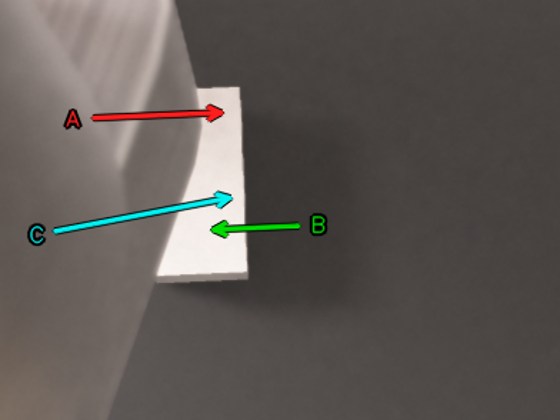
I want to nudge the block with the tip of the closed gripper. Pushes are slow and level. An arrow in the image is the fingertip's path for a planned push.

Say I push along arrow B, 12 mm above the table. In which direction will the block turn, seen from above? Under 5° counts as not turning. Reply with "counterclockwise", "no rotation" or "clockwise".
clockwise

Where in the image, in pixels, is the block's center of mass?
(197, 187)

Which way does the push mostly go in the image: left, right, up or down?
left

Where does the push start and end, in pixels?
From (298, 225) to (214, 229)
